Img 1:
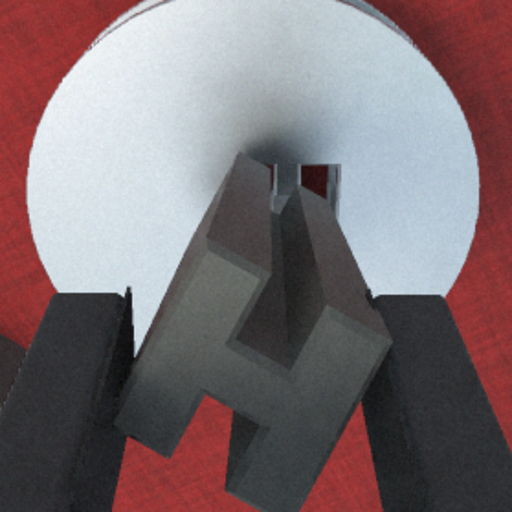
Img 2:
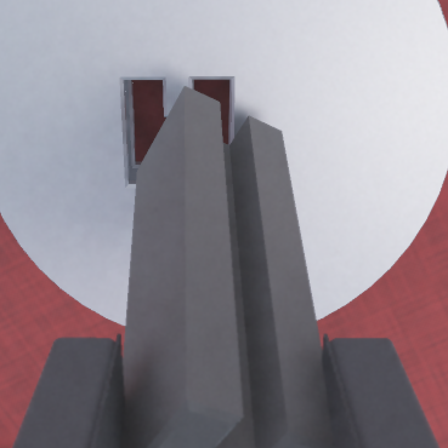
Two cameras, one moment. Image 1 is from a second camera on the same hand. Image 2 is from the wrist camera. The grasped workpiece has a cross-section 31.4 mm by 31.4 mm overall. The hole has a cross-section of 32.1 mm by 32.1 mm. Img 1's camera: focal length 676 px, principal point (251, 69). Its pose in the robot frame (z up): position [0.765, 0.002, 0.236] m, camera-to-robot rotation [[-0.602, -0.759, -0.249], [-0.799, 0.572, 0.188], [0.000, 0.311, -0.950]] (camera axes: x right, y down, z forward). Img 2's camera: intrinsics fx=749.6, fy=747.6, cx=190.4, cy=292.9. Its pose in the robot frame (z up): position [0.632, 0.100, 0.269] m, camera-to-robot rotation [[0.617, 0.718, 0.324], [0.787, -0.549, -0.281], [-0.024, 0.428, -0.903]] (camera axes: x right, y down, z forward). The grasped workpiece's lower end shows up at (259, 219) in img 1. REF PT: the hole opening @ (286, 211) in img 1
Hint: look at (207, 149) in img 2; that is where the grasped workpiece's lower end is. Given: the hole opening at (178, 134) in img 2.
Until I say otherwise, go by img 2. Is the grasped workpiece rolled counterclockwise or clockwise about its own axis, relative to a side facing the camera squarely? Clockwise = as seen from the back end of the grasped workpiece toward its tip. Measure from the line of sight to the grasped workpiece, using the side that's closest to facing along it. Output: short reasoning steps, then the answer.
Across its tip, its midline runs from (163, 129) to (250, 167)
Square to the camera, that would run from (158, 151) to (257, 146)
So it's rolled about 30° clockwise
Final answer: clockwise
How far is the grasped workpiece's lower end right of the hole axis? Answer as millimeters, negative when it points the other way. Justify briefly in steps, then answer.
Tip at (207, 149), hole at (178, 134)
Gap along the axis ≈ 9.3 mm
Pushed straight in, it lands at (208, 141)
Its miss has a component of 29.8 px right
Scale that way ≈ 3.28 px/mm
Offset = 29.8 / 3.28 = 9.1 mm
Final answer: +9.1
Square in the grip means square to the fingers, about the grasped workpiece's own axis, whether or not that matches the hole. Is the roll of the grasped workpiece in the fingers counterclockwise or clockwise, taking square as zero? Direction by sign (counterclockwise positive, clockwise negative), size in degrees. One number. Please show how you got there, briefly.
Across its tip, its midline runs from (163, 129) to (250, 167)
Square in the fingers, that would run from (158, 150) to (257, 147)
So it's rolled about 28° clockwise
Final answer: -28
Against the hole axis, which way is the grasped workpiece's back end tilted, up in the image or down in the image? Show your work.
Tip at (207, 149)
50 mm back along its center line: (213, 260)
If it were straight, that would be at (207, 203)
The difference has a component of 61.2 px down in the image
At about 3.9 px/mm, that's 61.2 / 3.9 = 15.7 mm
Its back end leans asin(15.7 / 50) = 18° that way, so its tip points up in the image
Final answer: down
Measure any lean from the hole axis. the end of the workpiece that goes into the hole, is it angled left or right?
left
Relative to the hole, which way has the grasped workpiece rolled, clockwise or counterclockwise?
clockwise
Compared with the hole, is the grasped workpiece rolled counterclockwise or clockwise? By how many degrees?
clockwise, 28°
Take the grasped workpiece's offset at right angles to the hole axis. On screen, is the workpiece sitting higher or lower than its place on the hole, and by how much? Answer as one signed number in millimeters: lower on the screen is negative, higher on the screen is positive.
-2.2 mm
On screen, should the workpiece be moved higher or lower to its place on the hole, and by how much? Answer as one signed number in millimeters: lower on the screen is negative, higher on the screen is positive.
+2.2 mm
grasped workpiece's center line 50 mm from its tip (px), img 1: (255, 266)
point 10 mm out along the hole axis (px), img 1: (288, 227)
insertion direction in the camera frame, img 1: [0.00, -0.31, 0.95]
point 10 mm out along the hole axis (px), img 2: (176, 142)
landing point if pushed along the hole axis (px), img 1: (258, 204)
